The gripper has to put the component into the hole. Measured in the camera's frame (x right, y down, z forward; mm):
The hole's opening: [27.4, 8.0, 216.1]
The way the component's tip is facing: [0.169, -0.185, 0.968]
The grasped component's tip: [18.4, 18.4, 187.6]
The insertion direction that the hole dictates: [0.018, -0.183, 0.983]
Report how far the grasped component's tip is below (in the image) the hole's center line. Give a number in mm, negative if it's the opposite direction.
5
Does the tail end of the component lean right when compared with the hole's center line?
No
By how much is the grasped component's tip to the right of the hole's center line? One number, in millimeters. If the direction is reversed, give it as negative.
-8
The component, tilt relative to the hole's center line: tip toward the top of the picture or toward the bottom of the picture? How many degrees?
0°
